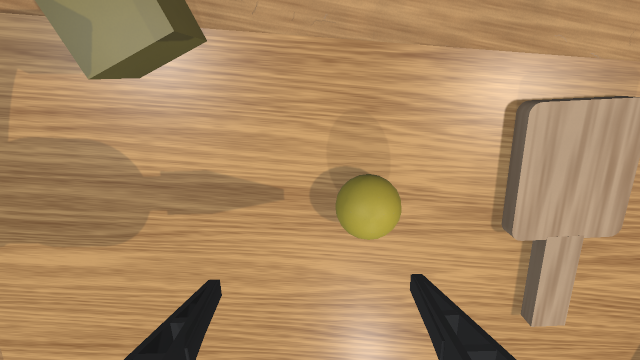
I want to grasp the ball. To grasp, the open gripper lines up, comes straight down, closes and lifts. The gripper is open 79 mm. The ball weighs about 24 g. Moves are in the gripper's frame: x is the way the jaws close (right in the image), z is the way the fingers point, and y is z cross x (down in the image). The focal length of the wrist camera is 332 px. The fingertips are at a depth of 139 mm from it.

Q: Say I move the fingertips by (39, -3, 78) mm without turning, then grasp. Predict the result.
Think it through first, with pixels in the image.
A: Open fingertips: (314, 206) and (438, 202)
Their height above the table: 26 mm
Way in: clear.
The fingers overlap it by 17 mm from their tips.
Width at the pads: 41 mm
Once gripped, the pads press on it about 10° from head-on.
Weight: about 24 g
Center of mass: (368, 206), 3 mm horizontally from the middle of where it's gripped
The pads can hold that.
Answer: It's held firmly, and lifts cleanly.
